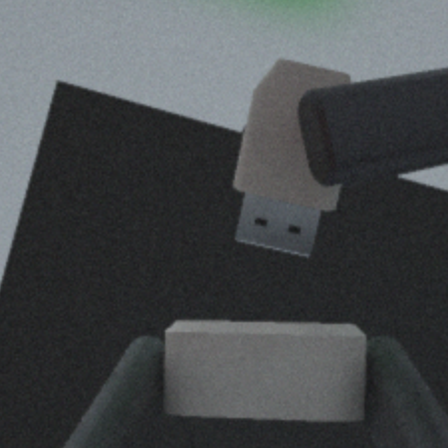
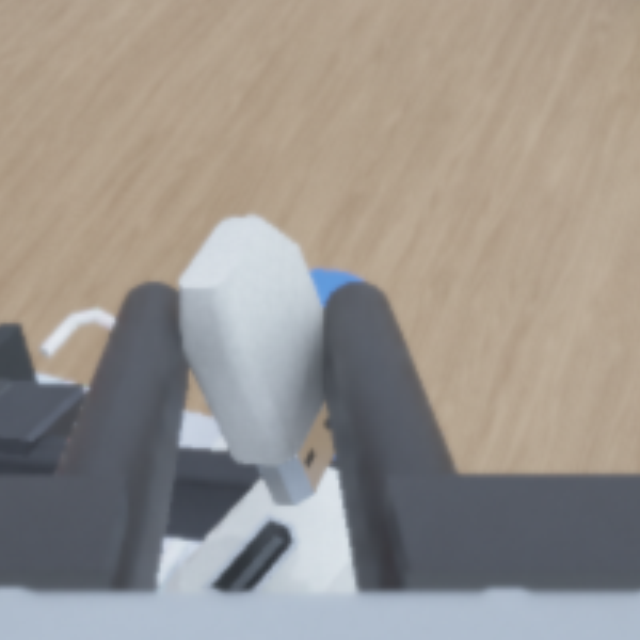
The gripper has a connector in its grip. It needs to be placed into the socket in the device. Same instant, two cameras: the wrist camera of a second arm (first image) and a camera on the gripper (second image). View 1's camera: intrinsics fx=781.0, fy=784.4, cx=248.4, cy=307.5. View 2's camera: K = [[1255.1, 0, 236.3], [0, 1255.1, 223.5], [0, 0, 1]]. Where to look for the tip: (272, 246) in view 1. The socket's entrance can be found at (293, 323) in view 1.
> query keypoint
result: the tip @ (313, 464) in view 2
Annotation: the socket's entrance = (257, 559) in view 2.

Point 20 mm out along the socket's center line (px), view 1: (295, 210)
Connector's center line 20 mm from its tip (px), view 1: (297, 138)
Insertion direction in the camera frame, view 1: [-0.02, 1.00, -0.03]
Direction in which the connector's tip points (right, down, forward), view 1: [-0.21, 0.94, 0.25]
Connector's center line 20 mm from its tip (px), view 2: (259, 338)
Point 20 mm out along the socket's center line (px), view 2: (258, 430)
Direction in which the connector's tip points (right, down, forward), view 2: [0.34, 0.80, 0.49]
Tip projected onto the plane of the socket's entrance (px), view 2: (310, 553)
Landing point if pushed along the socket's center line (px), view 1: (270, 323)

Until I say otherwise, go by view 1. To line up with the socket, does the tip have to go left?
No

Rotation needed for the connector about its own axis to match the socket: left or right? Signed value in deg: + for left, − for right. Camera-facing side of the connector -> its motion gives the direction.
+6

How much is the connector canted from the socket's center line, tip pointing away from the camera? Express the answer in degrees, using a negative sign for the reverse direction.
+16

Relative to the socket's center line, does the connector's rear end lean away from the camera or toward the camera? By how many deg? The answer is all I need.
Toward, 16°

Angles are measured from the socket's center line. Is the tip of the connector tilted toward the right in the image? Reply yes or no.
no

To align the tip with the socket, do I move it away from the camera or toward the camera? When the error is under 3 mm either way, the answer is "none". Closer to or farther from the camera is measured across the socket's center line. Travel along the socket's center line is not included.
Toward

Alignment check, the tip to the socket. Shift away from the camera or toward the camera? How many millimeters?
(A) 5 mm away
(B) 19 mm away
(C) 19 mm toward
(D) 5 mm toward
D

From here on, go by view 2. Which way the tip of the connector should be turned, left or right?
It should be turned to the left.

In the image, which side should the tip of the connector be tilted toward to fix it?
Left
